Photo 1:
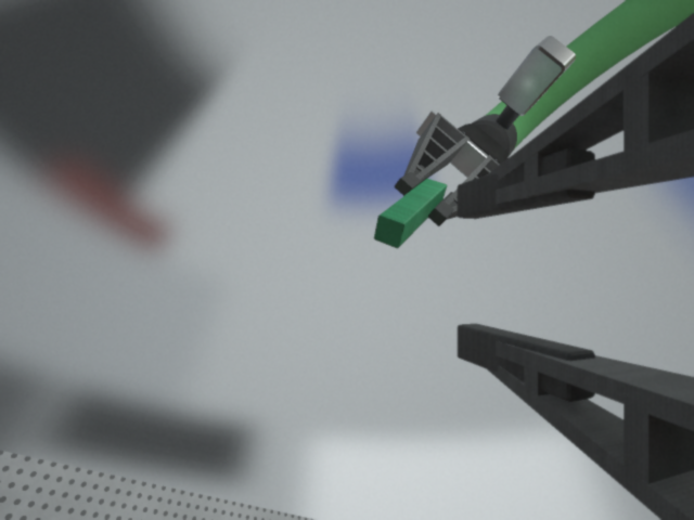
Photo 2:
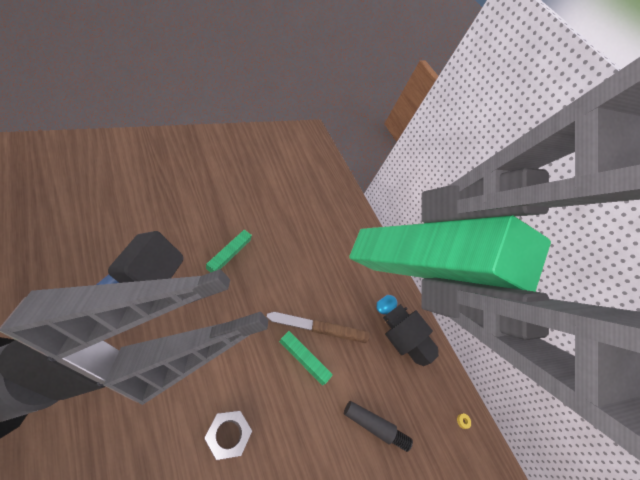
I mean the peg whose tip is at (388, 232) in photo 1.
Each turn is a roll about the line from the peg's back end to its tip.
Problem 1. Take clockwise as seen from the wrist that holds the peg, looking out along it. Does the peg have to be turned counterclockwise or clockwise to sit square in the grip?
Counterclockwise
